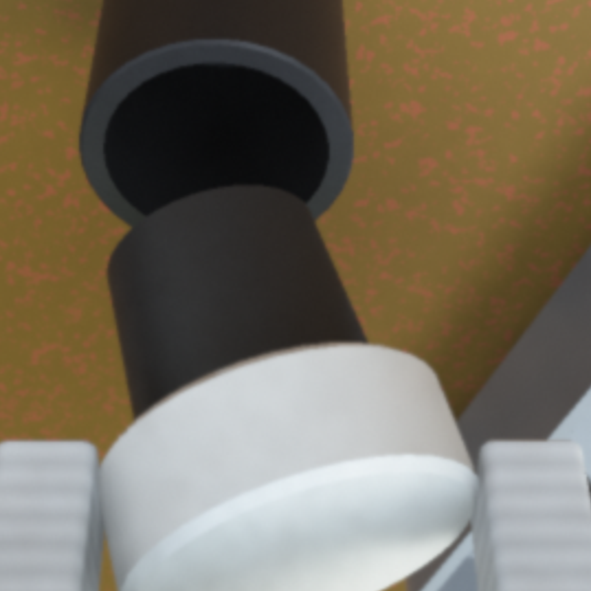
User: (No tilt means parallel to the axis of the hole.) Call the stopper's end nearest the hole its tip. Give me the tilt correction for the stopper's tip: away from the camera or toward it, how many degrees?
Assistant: Away from the camera, 12°
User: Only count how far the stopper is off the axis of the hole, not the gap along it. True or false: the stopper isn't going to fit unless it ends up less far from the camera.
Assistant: True
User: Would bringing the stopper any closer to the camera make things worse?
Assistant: No
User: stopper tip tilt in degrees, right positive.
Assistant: -17
